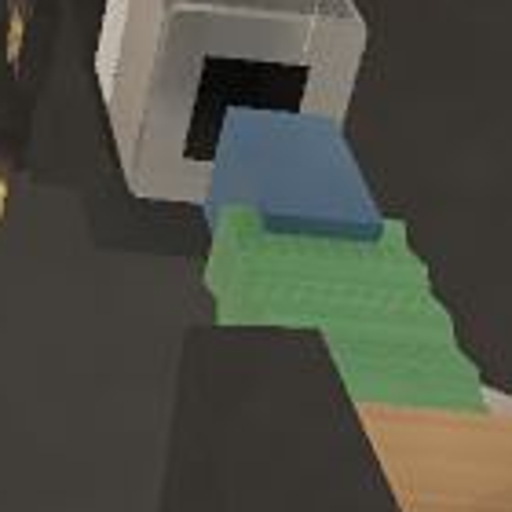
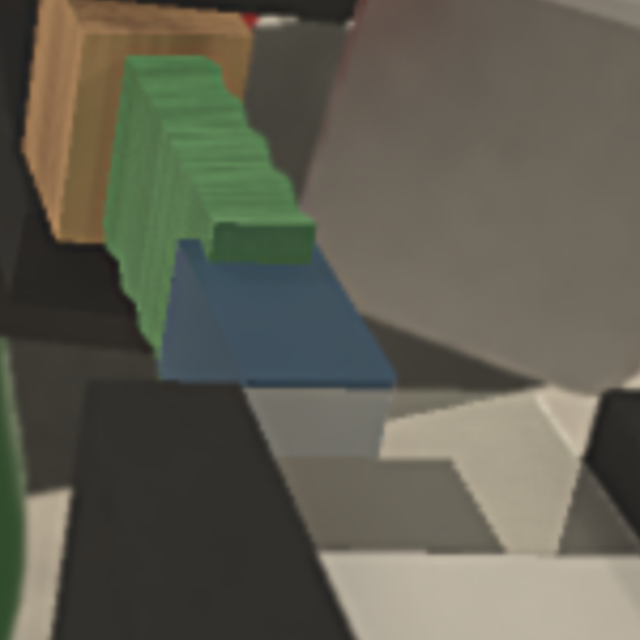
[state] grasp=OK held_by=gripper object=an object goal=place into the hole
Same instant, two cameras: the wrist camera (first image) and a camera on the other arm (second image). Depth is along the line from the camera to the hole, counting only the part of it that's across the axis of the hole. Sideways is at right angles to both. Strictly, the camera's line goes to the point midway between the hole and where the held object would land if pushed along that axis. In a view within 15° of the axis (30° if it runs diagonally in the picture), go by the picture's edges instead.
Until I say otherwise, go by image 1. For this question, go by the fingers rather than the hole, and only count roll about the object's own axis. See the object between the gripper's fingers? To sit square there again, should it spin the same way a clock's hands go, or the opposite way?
It should spin the opposite way to a clock's hands, by 4°.
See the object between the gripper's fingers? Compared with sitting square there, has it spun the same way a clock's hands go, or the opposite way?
It has spun the same way as a clock's hands, by 4°.
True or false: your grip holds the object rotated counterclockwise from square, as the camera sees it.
False
